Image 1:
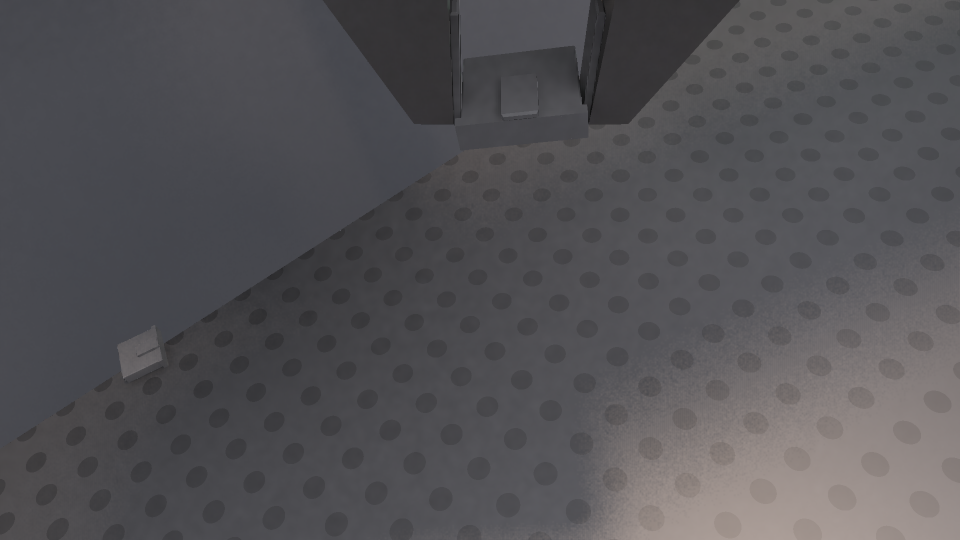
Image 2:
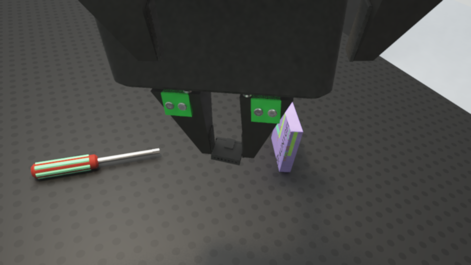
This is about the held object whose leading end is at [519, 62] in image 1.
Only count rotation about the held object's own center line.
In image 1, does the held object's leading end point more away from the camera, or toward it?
away
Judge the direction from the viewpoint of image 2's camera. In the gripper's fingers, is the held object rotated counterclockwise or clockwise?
clockwise
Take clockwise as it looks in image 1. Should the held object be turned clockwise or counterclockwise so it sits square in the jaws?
clockwise
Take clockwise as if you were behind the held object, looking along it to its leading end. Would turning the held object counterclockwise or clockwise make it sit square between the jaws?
clockwise
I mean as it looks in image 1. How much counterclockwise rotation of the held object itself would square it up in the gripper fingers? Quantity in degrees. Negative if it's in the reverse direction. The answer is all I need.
-9
